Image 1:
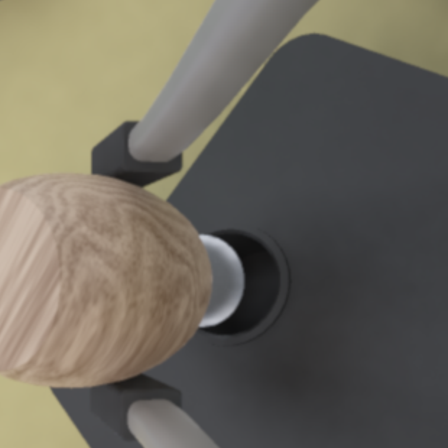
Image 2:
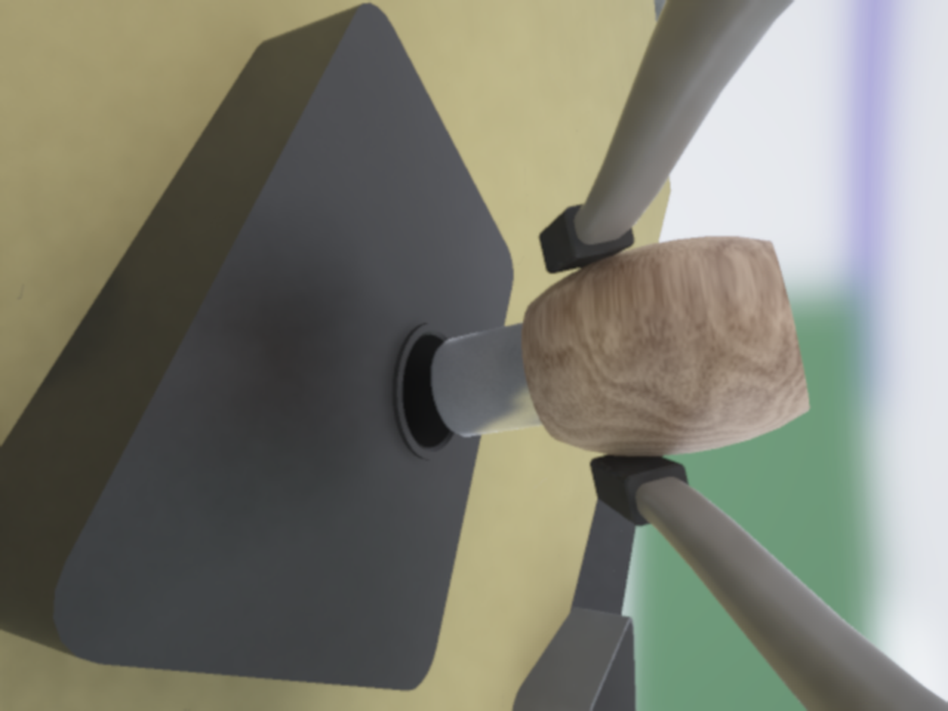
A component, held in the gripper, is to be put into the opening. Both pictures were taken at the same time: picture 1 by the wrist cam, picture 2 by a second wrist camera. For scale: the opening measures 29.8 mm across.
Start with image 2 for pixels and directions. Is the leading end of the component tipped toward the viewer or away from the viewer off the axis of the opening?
Away
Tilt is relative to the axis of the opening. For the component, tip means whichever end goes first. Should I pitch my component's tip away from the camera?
No.
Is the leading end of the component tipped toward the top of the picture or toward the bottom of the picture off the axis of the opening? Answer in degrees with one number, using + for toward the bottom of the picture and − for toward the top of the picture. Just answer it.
+9
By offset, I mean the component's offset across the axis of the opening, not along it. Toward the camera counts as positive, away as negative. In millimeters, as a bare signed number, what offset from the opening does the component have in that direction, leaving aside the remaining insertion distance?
-4
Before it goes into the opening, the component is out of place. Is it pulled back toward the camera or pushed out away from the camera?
Pushed out
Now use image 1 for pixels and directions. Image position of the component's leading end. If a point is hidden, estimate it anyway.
(200, 280)
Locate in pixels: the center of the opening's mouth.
(222, 283)
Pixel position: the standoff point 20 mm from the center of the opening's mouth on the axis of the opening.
(185, 270)
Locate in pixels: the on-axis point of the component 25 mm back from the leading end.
(151, 280)
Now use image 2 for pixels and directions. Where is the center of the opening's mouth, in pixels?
(435, 390)
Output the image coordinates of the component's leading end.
(457, 387)
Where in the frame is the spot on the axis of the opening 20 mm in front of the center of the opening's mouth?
(505, 390)
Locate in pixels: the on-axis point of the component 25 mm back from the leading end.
(544, 371)
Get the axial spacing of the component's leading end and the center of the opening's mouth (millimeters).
4
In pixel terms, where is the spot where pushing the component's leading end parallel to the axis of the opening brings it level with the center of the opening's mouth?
(443, 387)
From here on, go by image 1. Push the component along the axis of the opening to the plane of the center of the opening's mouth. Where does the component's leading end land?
(207, 283)
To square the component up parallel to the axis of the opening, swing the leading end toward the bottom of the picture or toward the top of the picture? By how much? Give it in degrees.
9 degrees down
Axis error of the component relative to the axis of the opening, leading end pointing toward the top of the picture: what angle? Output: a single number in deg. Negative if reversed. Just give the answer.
+9
